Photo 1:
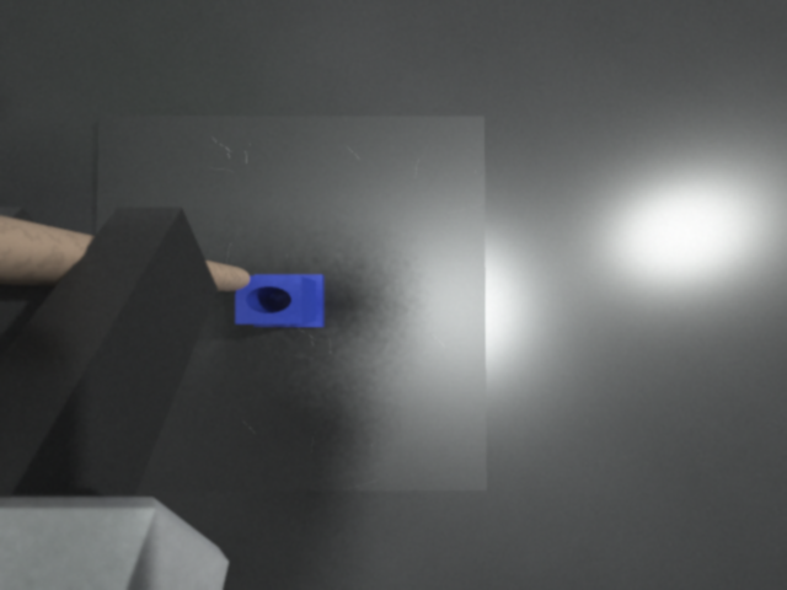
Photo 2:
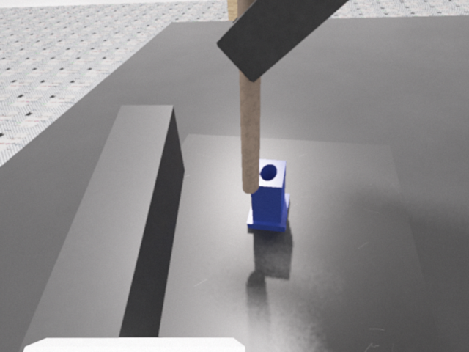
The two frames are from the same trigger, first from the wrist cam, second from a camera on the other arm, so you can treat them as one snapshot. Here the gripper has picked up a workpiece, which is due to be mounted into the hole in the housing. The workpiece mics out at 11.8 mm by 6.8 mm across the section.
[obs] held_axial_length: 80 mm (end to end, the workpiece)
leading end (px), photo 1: (227, 278)
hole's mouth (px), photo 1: (268, 299)
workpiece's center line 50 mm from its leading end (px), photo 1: (113, 264)
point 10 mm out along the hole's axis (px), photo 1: (256, 299)
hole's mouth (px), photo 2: (268, 172)
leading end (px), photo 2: (250, 185)
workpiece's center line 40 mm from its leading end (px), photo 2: (250, 89)
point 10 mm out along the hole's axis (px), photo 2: (268, 153)
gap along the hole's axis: 1.3 mm
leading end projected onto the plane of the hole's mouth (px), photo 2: (251, 187)
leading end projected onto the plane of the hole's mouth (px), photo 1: (229, 278)
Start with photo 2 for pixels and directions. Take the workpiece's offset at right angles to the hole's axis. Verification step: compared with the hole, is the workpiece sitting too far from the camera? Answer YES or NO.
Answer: NO
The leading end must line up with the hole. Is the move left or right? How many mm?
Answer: right, 7.5 mm
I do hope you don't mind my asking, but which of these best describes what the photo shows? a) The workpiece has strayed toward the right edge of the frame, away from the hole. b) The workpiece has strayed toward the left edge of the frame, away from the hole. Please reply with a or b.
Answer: b
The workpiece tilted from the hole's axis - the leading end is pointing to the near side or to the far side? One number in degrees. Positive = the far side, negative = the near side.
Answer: -3.1
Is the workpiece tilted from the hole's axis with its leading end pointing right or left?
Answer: left
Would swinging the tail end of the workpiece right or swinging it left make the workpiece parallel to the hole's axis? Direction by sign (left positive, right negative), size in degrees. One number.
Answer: 2.1
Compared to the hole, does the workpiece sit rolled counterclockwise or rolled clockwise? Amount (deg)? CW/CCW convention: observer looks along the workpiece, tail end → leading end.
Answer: clockwise, 0.6°
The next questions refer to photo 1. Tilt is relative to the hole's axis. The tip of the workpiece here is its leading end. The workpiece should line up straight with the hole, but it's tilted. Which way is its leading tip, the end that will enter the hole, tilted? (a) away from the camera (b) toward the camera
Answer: a
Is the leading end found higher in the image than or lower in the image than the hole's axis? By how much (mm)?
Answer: higher, 4.5 mm
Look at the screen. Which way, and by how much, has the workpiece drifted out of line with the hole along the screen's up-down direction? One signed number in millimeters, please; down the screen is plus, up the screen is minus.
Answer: -4.5 mm
